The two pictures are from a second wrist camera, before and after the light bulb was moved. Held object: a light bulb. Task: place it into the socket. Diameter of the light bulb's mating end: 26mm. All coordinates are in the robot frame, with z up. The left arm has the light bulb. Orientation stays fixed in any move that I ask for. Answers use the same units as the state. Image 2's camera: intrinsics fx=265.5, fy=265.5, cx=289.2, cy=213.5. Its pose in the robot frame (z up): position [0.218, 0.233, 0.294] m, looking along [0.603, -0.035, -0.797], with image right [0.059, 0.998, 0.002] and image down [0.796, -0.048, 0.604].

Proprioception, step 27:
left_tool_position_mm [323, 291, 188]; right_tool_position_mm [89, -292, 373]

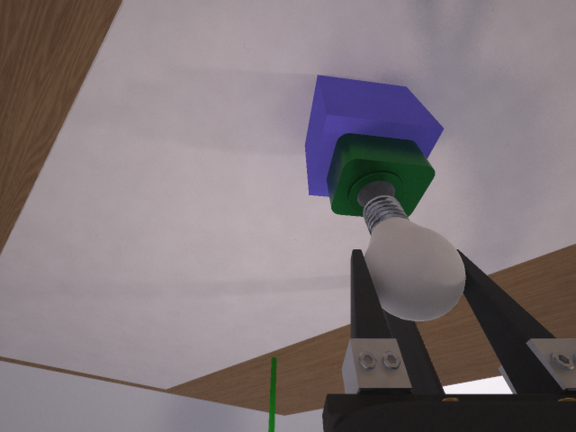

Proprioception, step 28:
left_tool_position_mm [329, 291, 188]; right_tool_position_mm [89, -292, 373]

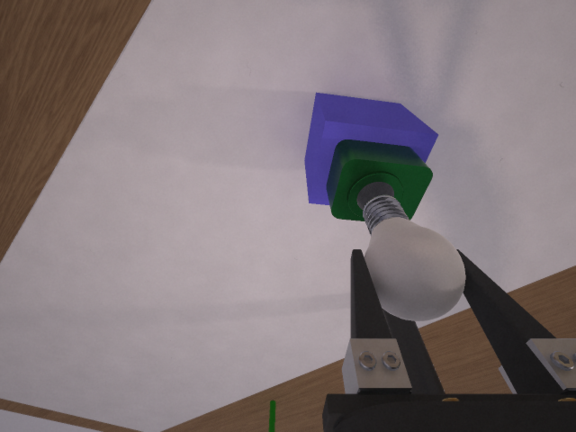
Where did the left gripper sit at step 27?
[323, 291, 188]
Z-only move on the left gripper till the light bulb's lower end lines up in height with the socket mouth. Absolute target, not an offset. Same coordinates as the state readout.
[329, 291, 173]
